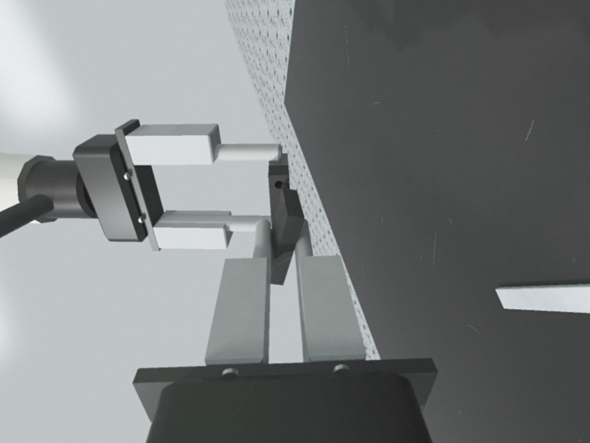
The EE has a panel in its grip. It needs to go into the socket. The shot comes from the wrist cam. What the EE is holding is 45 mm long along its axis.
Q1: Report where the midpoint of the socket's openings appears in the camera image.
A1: (280, 209)
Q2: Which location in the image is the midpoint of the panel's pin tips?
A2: (278, 209)
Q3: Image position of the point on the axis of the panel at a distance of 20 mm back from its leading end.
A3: (281, 226)
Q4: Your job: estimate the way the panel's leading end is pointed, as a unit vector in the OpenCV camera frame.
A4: [-0.10, -0.54, 0.84]
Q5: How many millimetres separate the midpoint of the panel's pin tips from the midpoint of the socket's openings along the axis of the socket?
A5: 0.6 mm
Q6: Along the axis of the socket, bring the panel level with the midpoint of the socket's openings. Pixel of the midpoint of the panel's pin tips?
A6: (278, 209)
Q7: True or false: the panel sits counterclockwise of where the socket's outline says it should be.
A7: False.
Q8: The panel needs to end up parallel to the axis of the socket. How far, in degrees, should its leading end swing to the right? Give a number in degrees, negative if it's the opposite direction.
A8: 4
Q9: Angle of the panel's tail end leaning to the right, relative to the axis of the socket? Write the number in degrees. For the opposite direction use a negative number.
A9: 4
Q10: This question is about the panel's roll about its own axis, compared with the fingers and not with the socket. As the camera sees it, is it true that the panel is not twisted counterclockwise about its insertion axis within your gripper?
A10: Yes
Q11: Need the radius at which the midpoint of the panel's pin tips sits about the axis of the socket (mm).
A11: 1.2 mm
